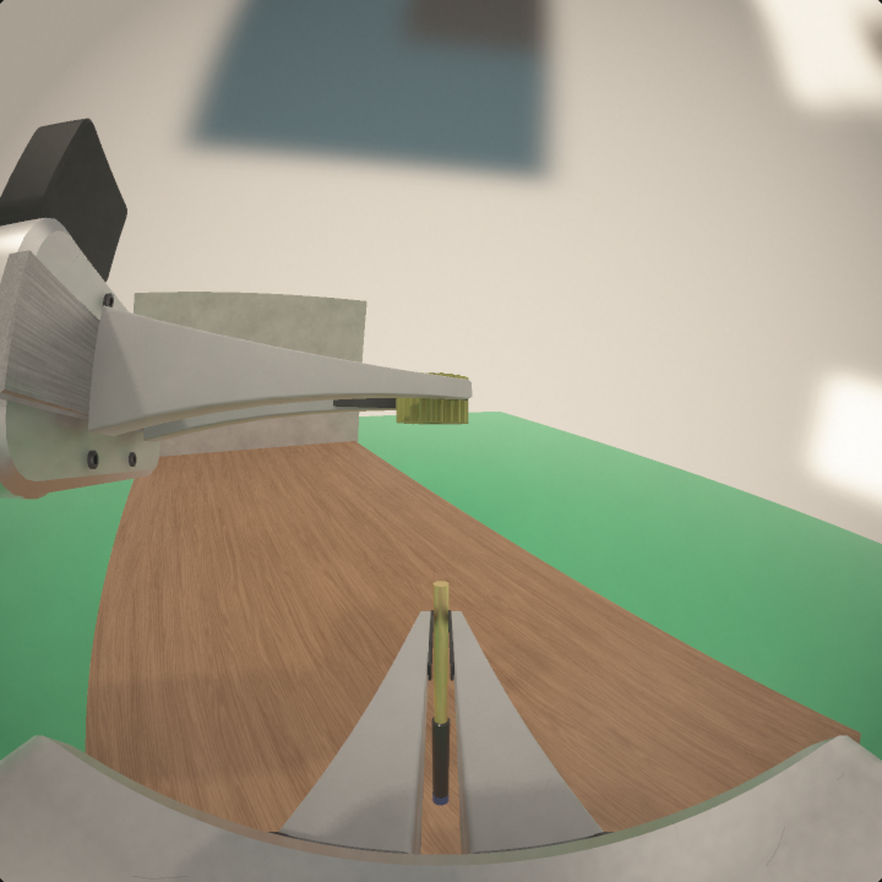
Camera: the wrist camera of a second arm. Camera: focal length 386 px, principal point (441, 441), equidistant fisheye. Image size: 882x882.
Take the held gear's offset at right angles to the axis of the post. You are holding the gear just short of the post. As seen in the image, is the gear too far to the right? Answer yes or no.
No

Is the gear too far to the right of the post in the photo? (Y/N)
N

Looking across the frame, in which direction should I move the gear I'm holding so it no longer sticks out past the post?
To the right.
